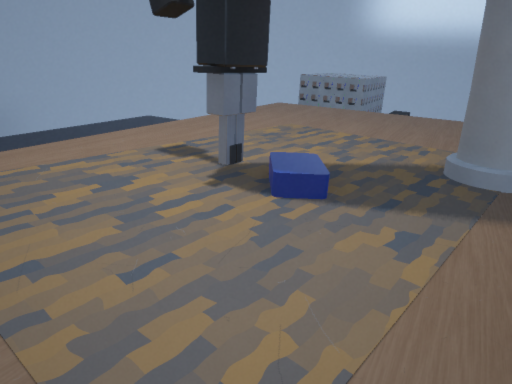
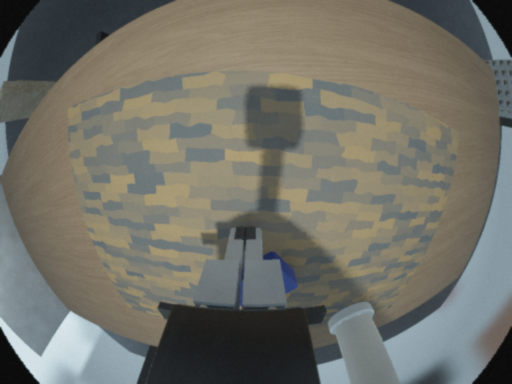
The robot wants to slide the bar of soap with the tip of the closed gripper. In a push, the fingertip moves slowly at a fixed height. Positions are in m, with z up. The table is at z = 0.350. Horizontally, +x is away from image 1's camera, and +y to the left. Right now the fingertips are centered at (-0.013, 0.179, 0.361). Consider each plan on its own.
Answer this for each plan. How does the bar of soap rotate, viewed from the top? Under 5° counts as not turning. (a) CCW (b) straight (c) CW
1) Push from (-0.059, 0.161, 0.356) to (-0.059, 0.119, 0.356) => a
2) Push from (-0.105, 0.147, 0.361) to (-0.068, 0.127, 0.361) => b
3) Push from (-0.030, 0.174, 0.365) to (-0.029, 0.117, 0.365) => c
